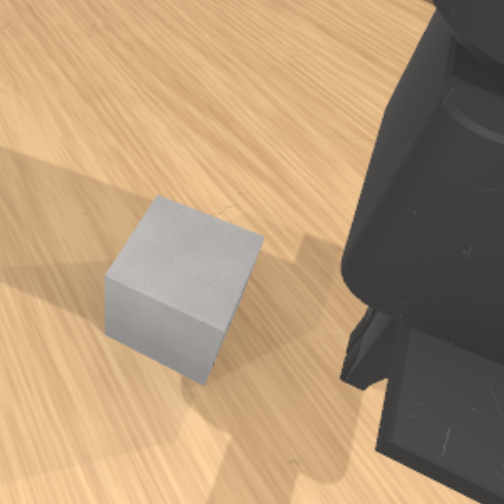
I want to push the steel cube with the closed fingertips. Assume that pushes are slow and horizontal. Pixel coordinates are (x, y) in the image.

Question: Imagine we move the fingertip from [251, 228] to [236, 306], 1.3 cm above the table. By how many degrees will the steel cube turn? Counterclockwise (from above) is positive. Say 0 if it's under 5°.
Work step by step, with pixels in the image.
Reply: In the image, it goes mostly down.
The center of mass is at [180, 288]. Projected to the push's height, it's at [178, 298].
The push's line passes right of the center of mass.
Pushing down, right of the center of mass, turns it clockwise.
Answer: -42
